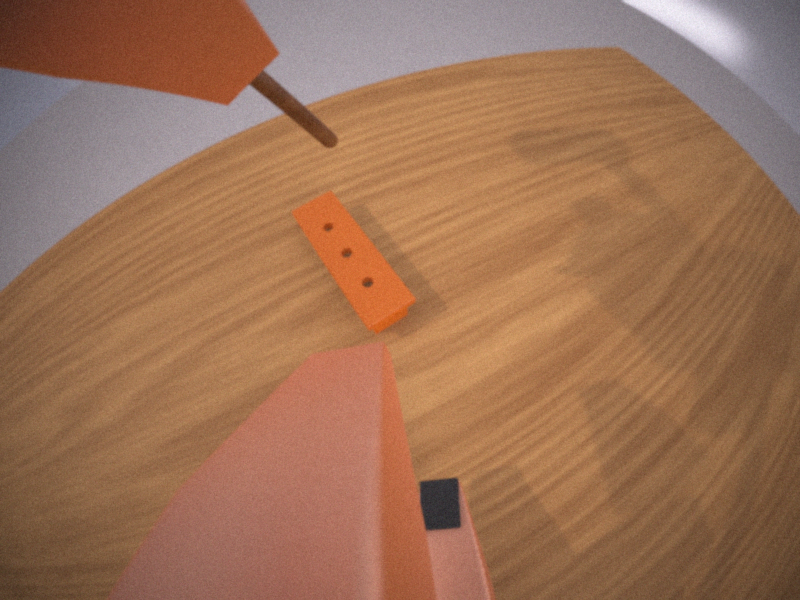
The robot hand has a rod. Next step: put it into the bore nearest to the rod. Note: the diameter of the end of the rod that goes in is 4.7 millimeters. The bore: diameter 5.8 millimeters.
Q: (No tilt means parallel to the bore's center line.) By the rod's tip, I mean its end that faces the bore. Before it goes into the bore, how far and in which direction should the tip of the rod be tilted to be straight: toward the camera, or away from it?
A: 7° toward the camera
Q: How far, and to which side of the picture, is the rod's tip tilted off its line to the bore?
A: 26° to the right
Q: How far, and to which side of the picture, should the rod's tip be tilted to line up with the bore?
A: 26° to the left
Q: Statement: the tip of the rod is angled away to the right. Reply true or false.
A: true
